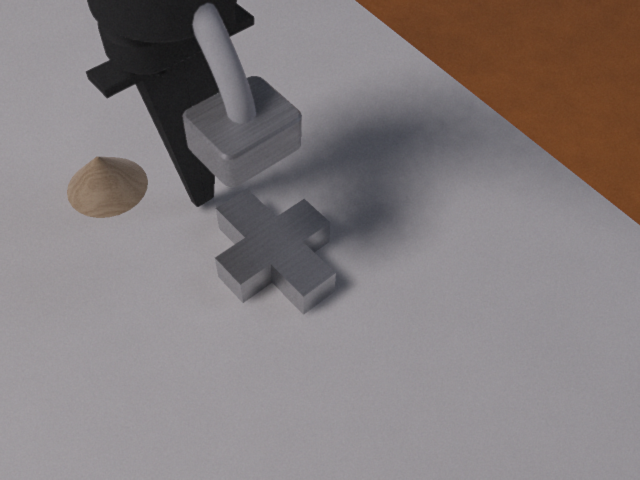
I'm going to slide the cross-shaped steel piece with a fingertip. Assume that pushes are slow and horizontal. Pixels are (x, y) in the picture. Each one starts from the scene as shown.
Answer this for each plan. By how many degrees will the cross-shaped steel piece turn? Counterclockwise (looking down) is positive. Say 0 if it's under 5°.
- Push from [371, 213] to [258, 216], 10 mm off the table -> 37
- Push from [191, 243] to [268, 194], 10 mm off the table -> -44
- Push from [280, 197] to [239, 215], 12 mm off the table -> 23
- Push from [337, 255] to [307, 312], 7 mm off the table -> -32
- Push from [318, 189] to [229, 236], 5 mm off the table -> 37
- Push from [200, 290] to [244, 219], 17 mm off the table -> -40
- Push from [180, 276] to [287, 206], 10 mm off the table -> -47
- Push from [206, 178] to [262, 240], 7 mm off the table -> 0
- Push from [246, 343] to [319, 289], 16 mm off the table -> 19
